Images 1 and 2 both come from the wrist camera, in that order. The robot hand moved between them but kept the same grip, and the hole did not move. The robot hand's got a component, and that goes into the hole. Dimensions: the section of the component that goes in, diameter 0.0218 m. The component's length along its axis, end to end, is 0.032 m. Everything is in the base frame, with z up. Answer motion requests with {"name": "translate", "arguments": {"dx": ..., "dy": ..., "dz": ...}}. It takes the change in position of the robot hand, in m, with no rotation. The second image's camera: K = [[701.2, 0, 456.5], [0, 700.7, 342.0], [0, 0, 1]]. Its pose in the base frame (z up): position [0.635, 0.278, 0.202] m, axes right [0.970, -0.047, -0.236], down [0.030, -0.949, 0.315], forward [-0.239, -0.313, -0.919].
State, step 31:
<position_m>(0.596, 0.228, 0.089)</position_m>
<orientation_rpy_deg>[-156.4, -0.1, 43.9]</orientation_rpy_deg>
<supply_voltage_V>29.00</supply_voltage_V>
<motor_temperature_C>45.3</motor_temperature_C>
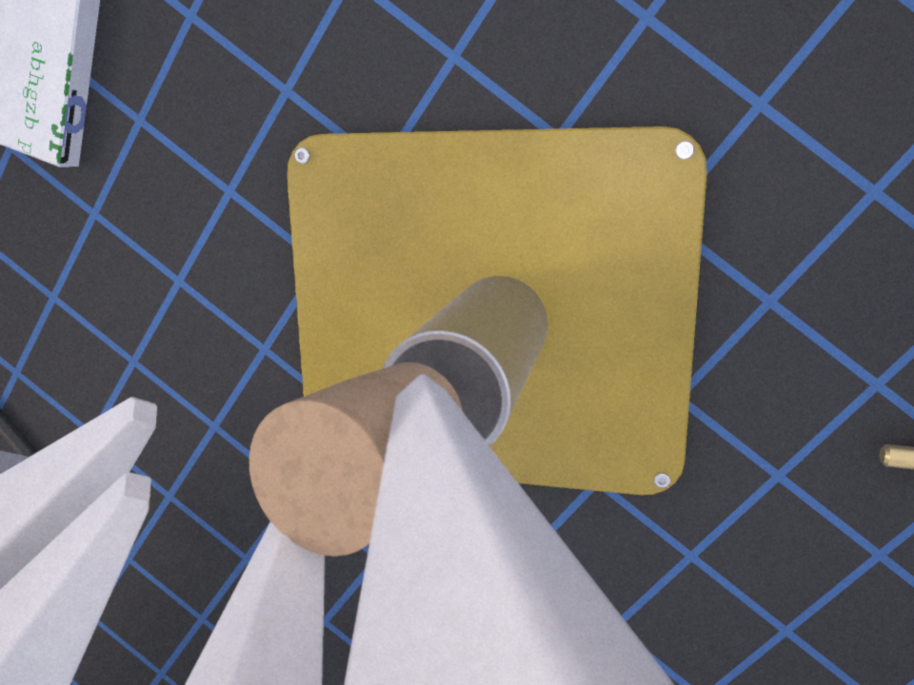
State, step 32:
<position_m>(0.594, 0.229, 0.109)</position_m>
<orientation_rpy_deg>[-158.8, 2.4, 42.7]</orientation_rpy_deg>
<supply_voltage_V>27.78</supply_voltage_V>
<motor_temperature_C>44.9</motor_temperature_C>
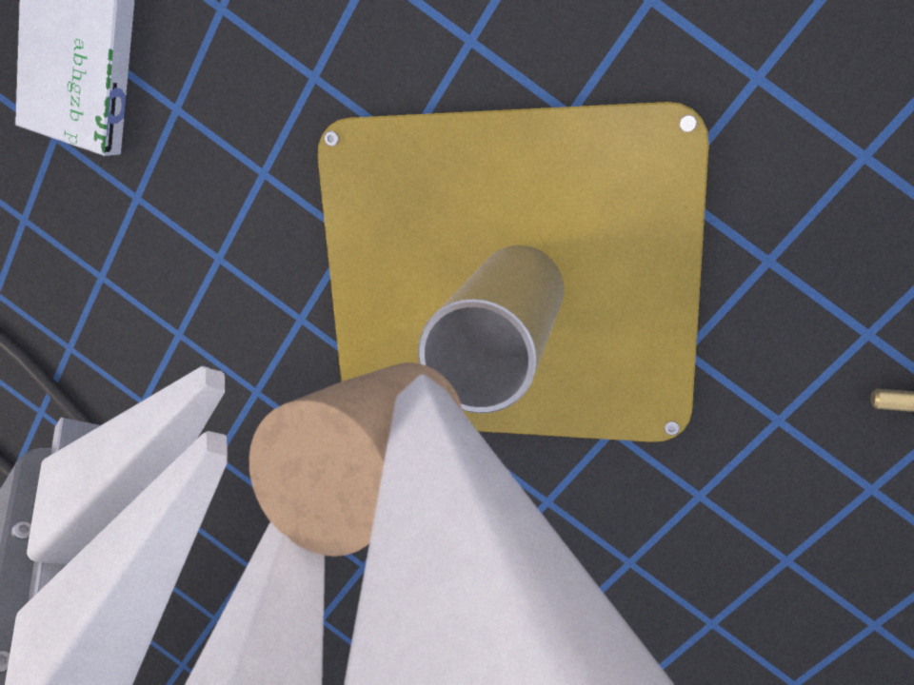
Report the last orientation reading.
[-158.8, 2.4, 42.7]
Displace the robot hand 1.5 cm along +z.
{"name": "translate", "arguments": {"dx": 0.000, "dy": 0.000, "dz": 0.015}}
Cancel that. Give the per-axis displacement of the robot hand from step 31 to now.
(-0.002, 0.001, 0.020)
